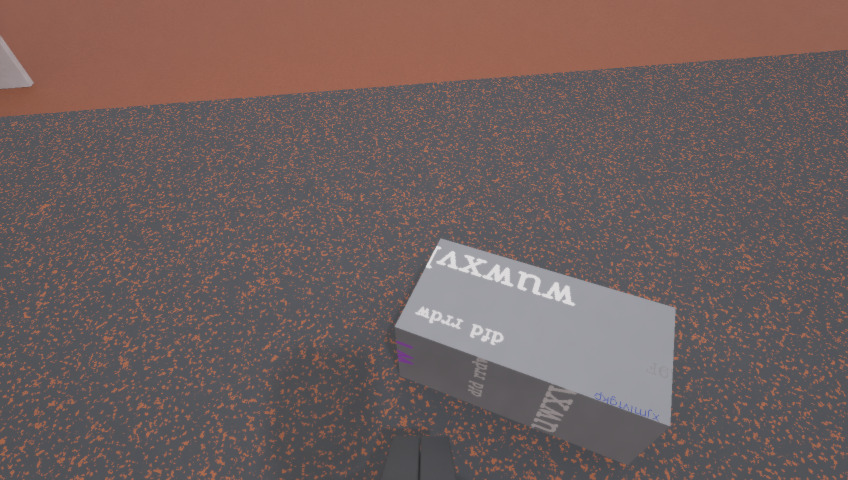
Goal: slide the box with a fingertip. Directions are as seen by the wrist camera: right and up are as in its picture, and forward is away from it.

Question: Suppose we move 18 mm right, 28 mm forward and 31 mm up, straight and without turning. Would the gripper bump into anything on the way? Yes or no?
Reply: Yes

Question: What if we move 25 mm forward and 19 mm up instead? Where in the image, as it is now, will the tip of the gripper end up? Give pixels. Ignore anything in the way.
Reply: [421, 366]

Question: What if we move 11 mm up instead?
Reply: [420, 418]

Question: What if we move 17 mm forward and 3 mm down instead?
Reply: [420, 439]

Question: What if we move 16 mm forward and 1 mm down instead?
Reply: [420, 434]
